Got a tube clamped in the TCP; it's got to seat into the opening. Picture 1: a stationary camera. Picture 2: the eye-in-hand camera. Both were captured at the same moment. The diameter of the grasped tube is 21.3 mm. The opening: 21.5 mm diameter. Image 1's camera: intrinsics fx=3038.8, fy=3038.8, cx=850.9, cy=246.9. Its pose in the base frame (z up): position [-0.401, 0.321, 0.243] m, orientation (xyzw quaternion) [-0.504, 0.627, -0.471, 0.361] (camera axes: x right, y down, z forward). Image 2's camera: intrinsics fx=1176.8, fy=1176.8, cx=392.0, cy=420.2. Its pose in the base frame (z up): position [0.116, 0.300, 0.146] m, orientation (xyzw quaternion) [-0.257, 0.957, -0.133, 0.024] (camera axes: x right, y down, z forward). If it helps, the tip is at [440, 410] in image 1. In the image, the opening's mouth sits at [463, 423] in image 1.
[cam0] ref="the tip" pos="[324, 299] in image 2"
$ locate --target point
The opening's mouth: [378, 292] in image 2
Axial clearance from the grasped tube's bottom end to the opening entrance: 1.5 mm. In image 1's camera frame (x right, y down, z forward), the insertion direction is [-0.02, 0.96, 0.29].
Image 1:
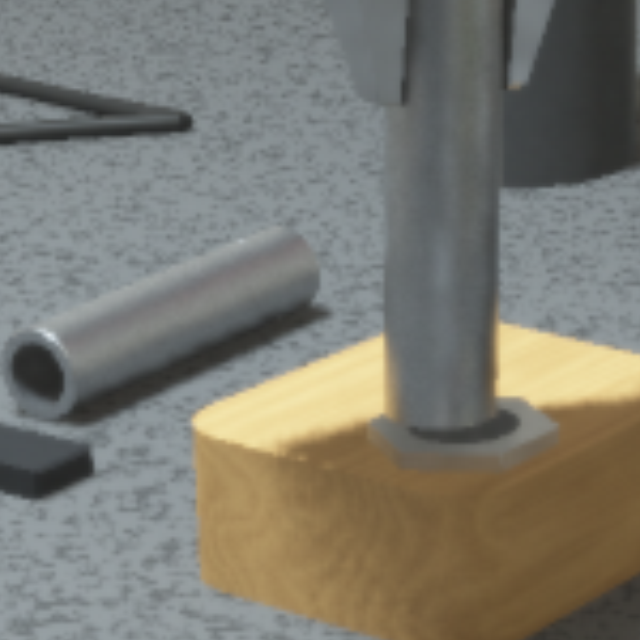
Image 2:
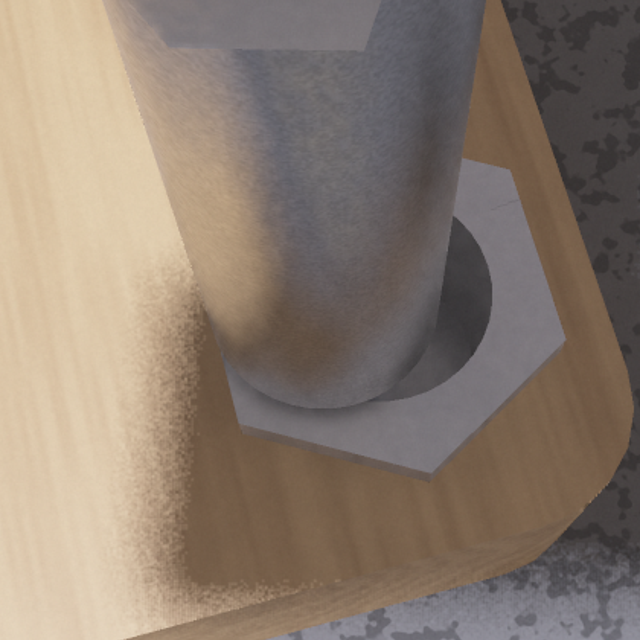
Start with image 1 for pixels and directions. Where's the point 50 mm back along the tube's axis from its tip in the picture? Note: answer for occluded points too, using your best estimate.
[442, 153]
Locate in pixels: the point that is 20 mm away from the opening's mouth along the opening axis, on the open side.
[461, 322]
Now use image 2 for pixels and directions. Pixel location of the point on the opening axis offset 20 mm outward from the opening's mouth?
[381, 196]
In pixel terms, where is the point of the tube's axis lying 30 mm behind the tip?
[309, 126]
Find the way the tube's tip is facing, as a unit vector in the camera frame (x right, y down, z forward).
[-0.02, 0.30, 0.95]
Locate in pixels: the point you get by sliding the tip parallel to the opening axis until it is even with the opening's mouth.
[324, 305]
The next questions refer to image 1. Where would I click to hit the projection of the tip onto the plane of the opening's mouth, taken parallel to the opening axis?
[441, 418]
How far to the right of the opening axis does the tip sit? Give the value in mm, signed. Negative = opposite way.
-4.1
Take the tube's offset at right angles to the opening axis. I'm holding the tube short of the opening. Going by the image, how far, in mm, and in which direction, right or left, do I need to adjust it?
4.1 mm, right
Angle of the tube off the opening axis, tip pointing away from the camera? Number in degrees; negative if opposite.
-1
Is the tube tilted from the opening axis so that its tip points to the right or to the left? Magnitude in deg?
left, 1°
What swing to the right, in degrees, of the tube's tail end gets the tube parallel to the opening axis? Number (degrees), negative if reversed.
-1
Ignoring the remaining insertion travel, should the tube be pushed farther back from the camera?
No.
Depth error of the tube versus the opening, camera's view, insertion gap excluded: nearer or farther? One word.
farther
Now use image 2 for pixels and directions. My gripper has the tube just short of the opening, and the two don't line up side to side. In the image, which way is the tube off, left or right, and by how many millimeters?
Left, 5.1 mm
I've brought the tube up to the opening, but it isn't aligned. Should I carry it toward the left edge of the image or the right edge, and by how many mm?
The right edge, 5.1 mm
